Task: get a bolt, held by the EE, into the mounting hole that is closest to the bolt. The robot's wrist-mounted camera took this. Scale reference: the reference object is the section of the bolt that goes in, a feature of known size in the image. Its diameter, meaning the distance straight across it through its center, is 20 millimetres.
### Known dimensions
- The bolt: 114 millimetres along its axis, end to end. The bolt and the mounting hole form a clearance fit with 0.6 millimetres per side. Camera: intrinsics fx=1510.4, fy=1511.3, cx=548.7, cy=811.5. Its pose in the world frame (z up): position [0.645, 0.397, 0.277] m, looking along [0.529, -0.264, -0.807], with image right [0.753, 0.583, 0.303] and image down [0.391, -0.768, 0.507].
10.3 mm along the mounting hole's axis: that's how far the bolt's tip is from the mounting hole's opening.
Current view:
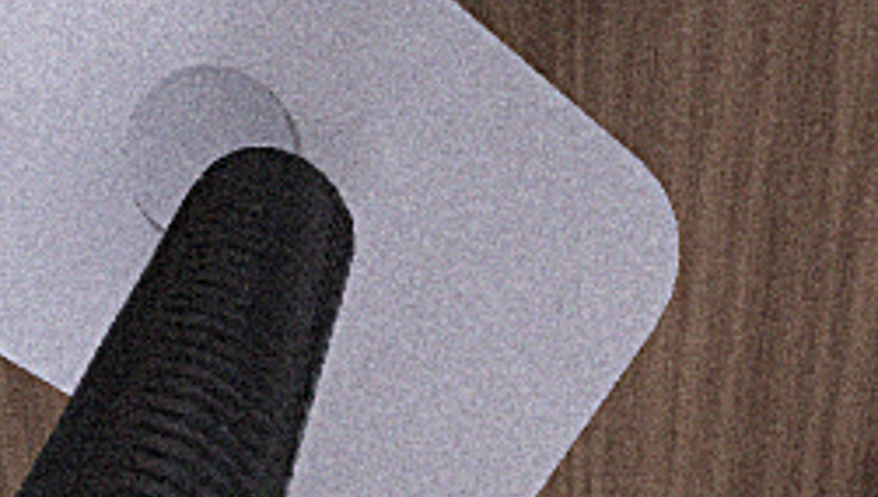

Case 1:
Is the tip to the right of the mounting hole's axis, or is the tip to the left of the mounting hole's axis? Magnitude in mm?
right, 4.4 mm
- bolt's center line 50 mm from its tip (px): (192, 420)
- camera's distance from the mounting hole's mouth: 19.9 cm
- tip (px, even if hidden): (270, 231)
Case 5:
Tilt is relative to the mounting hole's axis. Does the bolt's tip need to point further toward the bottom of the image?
Yes
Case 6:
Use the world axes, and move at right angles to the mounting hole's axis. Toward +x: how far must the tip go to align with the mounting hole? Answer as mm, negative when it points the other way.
-7.2
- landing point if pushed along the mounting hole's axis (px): (257, 214)
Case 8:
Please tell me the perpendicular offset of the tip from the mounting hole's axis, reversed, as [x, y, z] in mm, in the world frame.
[-7.2, 2.1, 0.0]
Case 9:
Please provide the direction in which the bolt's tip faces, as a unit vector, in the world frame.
[0.16, 0.29, -0.94]
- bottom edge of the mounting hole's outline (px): (225, 256)
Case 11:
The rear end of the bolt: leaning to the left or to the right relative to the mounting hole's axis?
left
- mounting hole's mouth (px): (215, 163)
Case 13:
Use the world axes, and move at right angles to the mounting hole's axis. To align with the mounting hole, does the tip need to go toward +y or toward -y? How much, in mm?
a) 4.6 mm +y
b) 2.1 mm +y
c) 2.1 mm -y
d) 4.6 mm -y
b
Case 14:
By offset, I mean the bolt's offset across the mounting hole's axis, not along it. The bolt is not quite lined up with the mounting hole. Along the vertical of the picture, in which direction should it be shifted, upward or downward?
Upward
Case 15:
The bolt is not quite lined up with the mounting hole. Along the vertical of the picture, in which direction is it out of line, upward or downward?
Downward
